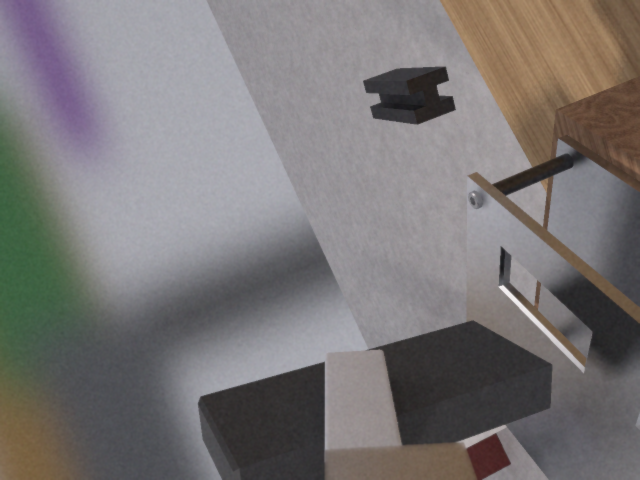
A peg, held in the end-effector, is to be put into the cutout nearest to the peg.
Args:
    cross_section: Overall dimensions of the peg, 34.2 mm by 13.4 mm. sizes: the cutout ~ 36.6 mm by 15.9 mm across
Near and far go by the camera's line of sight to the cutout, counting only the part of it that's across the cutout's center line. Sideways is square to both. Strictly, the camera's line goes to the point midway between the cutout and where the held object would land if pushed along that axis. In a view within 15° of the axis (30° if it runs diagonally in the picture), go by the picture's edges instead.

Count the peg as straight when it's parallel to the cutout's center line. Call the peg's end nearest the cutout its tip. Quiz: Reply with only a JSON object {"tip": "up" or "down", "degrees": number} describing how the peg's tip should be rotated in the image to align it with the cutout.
{"tip": "up", "degrees": 7}

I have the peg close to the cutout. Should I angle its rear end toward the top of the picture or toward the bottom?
Bottom

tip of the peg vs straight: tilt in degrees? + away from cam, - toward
+13°

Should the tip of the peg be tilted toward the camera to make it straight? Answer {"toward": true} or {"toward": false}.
{"toward": true}

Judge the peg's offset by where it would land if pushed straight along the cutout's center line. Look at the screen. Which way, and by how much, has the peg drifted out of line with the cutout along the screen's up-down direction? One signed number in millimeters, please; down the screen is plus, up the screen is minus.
+10 mm

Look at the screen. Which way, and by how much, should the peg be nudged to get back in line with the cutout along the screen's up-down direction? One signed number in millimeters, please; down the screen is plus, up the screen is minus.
-10 mm

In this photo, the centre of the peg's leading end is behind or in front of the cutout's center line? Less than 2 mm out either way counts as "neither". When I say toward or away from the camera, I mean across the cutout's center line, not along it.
Behind

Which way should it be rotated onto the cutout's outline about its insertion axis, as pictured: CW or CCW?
CW

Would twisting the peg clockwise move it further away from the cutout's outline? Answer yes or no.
No

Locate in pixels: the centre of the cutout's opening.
(540, 306)

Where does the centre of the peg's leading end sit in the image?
(512, 360)

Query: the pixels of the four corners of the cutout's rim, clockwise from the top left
(502, 250), (589, 331), (581, 368), (500, 286)

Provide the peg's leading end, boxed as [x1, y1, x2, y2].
[478, 324, 552, 401]

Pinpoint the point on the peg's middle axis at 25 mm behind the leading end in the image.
(442, 382)

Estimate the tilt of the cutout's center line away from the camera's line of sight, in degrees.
63

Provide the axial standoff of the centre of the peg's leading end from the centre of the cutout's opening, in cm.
1.0
